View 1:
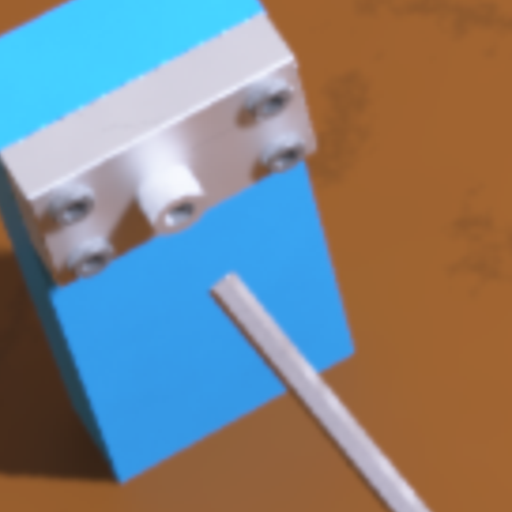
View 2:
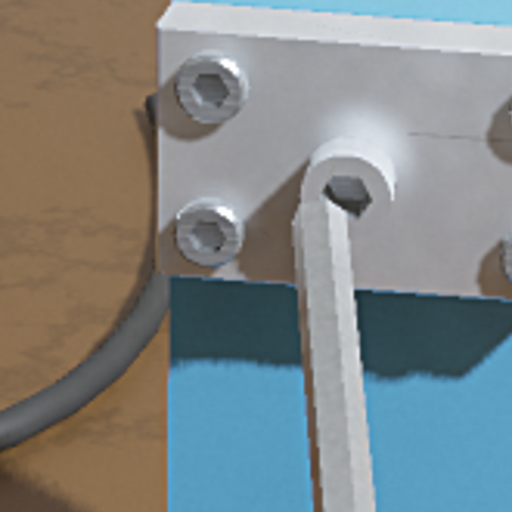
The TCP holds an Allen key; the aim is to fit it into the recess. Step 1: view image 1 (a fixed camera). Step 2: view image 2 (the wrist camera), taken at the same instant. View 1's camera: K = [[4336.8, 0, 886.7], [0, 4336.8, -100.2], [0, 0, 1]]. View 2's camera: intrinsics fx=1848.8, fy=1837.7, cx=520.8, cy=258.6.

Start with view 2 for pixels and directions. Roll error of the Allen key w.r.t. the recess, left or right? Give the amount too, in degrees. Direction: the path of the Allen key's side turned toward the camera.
15 degrees left

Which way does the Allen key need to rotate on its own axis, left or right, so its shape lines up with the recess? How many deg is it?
15 degrees right

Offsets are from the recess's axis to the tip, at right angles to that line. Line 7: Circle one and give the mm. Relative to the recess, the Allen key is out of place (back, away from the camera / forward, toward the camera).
Forward, toward the camera, 3.7 mm

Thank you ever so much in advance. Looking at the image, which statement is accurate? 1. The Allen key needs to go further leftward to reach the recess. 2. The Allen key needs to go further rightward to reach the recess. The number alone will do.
2

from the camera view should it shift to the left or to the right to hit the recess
to the right

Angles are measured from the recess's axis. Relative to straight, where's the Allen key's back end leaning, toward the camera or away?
It's leaning away from the camera.

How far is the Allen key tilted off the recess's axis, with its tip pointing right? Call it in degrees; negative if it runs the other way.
-15

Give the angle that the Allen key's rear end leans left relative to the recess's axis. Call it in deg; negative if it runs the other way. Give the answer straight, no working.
-15
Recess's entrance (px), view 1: (180, 213)
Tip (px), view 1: (220, 281)
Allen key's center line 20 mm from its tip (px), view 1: (308, 389)
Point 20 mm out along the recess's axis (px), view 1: (245, 313)
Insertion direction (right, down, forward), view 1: [-0.54, -0.68, 0.49]
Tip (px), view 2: (318, 215)
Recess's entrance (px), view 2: (345, 198)
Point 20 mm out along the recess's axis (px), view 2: (325, 277)
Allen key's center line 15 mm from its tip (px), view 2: (330, 345)
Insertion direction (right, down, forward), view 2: [0.00, -0.37, 0.93]
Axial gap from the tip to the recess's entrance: 15.8 mm
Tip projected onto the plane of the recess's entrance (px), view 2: (335, 157)
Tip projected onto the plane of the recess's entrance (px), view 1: (169, 203)
